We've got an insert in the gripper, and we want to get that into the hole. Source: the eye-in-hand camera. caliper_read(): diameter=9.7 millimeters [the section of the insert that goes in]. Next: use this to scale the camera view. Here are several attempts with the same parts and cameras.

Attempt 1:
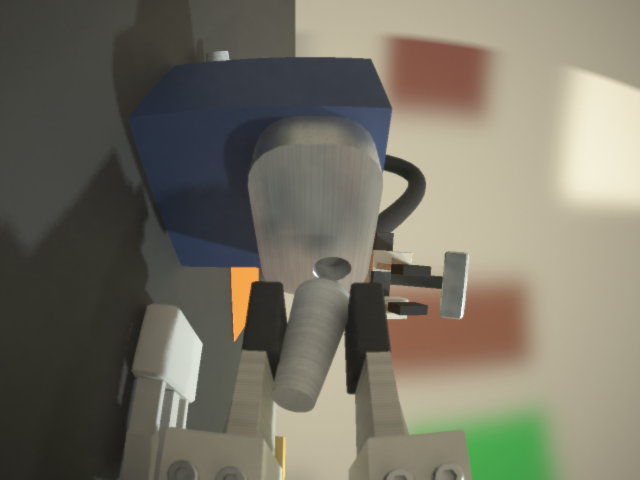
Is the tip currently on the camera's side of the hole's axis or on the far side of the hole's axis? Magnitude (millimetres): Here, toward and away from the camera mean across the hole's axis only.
0.0 mm
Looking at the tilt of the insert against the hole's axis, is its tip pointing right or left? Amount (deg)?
right, 11°
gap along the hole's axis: 7.3 mm

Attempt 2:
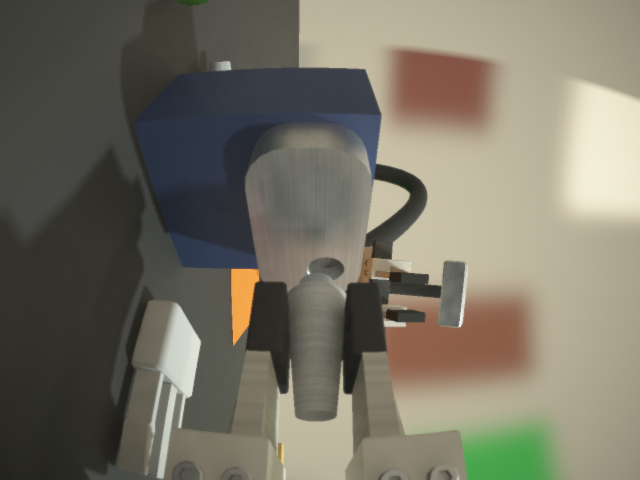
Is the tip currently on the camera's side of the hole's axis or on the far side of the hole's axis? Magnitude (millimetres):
camera's side, 5.4 mm
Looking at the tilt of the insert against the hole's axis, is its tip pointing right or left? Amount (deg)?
0°
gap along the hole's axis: 9.5 mm

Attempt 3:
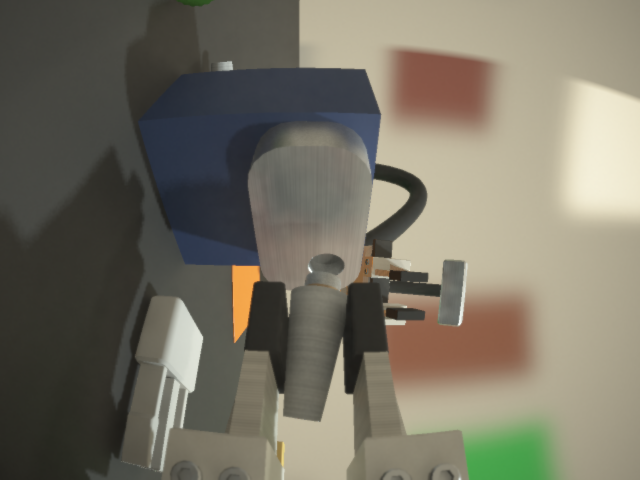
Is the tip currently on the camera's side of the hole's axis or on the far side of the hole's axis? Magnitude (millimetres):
camera's side, 8.6 mm
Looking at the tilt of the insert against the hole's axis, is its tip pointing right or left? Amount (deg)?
right, 8°
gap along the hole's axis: 12.0 mm

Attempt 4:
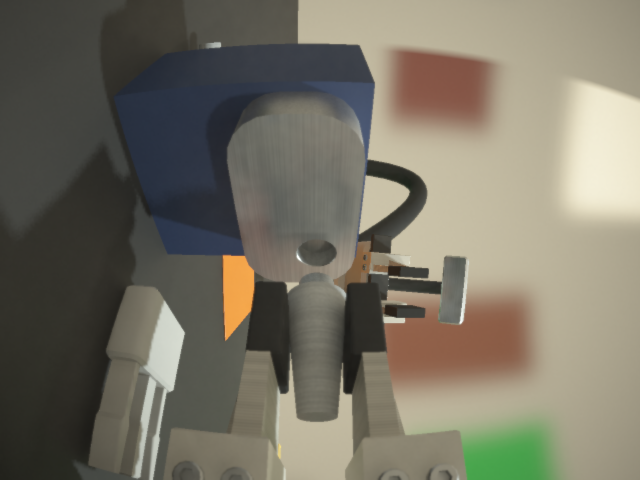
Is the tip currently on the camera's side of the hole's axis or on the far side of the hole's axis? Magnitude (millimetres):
far side, 3.8 mm
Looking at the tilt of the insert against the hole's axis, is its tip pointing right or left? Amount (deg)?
left, 1°
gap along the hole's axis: 7.5 mm

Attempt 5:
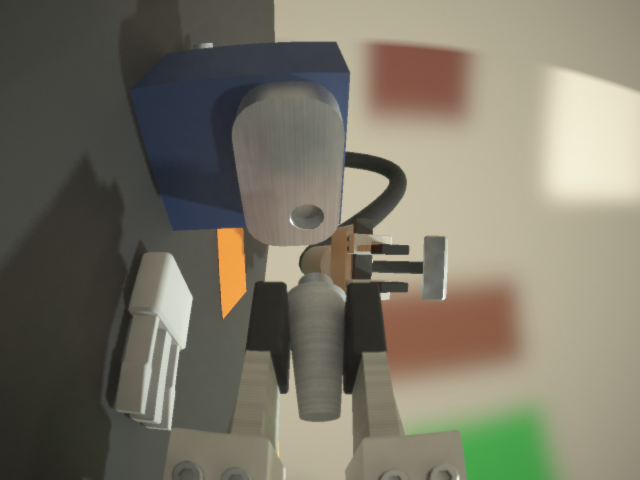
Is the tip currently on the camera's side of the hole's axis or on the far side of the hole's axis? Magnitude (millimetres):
camera's side, 0.9 mm
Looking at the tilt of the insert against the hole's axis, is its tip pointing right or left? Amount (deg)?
right, 2°
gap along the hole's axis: 27.9 mm

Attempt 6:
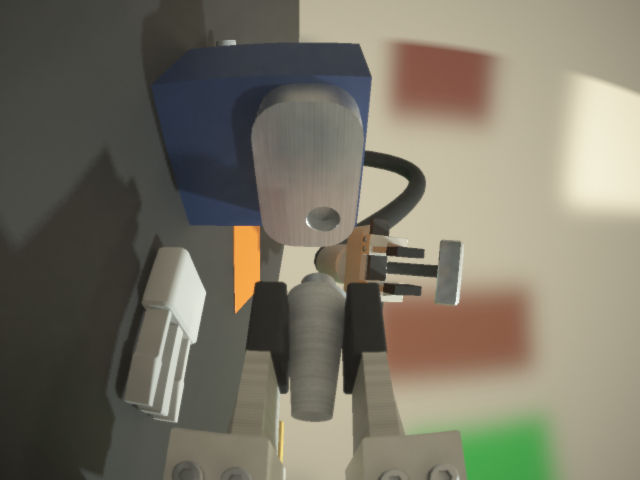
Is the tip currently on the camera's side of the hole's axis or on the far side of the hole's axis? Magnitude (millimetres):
camera's side, 1.9 mm
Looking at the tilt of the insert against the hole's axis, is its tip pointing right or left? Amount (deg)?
right, 2°
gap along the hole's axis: 27.8 mm

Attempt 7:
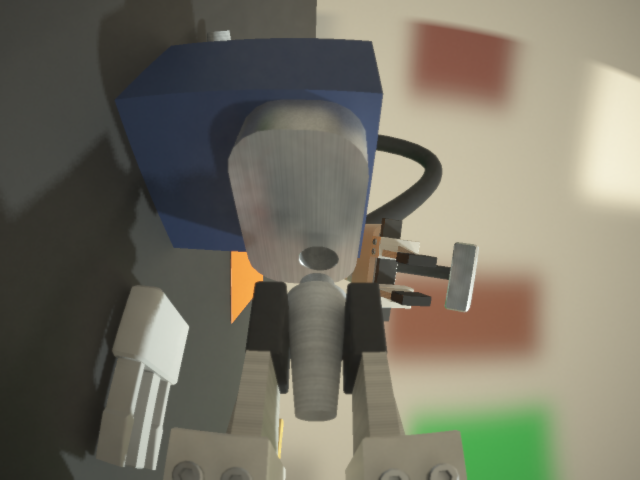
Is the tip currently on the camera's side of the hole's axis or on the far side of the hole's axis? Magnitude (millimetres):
far side, 2.0 mm
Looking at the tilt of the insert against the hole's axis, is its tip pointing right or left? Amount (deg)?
left, 3°
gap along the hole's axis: 7.0 mm

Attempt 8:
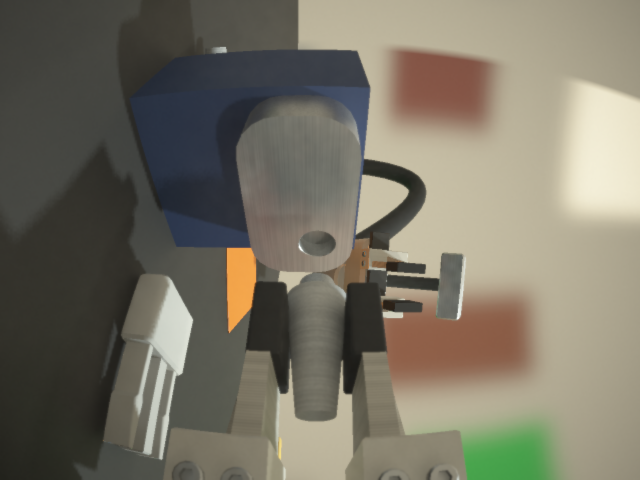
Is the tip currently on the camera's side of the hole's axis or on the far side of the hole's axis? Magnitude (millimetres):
0.0 mm
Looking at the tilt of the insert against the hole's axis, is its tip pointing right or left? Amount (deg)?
0°
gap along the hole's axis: 15.2 mm
